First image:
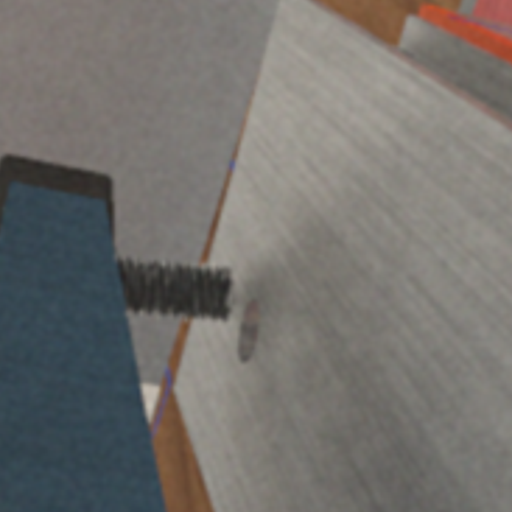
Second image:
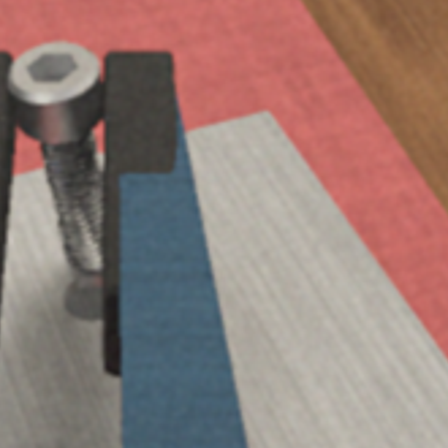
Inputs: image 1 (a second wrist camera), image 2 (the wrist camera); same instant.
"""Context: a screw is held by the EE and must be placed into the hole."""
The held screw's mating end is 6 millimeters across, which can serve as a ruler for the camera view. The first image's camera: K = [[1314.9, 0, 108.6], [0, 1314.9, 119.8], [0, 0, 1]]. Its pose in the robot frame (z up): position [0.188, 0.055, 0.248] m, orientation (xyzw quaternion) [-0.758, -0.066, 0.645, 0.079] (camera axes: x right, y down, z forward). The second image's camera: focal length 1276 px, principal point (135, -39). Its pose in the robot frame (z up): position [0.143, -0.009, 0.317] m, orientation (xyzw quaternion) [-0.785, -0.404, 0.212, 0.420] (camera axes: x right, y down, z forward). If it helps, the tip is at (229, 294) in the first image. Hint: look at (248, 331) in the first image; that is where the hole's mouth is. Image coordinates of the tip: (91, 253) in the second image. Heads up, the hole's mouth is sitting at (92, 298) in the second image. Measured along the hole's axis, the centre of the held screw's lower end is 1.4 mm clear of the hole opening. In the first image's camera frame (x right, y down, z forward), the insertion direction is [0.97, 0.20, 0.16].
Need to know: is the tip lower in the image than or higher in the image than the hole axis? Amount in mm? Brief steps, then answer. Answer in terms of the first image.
Tip at (229, 294), hole at (248, 331)
Gap along the axis ≈ 1.4 mm
Pushed straight in, it lands at (242, 297)
Its miss has a component of 32.6 px up in the image
Scale that way ≈ 10.29 px/mm
Offset = 32.6 / 10.29 = 3.2 mm
=> 3.2 mm higher

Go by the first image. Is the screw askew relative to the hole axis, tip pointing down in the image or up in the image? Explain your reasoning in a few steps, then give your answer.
Tip at (229, 294)
10 mm back along its center line: (129, 285)
If it were straight, that would be at (132, 275)
The difference has a component of 10.1 px down in the image
At about 10.22 px/mm, that's 10.1 / 10.22 = 1.0 mm
Its rear end leans asin(1.0 / 10) = 6° that way, so its tip points up in the image
=> Up

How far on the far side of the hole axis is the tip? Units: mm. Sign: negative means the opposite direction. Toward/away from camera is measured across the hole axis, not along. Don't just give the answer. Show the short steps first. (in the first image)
The first image: tip at (229, 294), hole at (248, 331)
The second image: tip at (91, 253), hole at (92, 298)
Let g be the gap along the axis, d the offset away from the first image's camera, and s the offset downward in the first image
s ≈ -3.2 mm
In the first image it looks 2.5 mm out along the axis: 0.96 g + 0.29 d = 2.5
In the second image it looks 0.0 mm across the axis (right is positive): -0.62 d - 0.78 s = 0.0
Solving: g = 1.4 mm, d = 4.0 mm
=> 4.0
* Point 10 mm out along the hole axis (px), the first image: (148, 312)
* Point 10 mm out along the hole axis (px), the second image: (90, 231)
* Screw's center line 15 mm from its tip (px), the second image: (69, 151)
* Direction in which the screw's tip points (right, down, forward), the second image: [0.13, 0.83, 0.55]
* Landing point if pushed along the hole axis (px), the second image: (91, 262)
